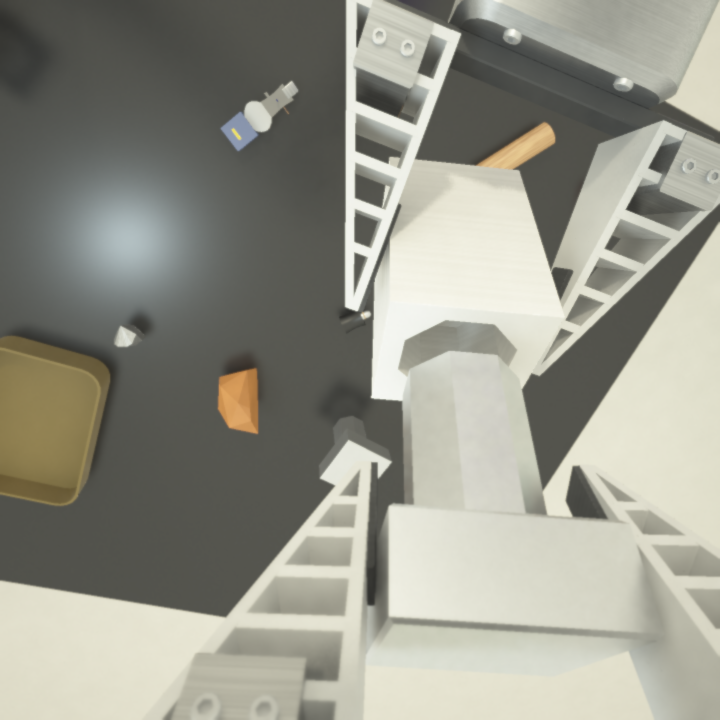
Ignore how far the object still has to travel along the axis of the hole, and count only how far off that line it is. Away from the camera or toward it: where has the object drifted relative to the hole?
Away from it

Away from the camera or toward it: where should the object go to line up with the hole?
Toward it

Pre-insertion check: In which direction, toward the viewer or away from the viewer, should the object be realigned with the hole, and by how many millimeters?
Toward the viewer, 4 mm
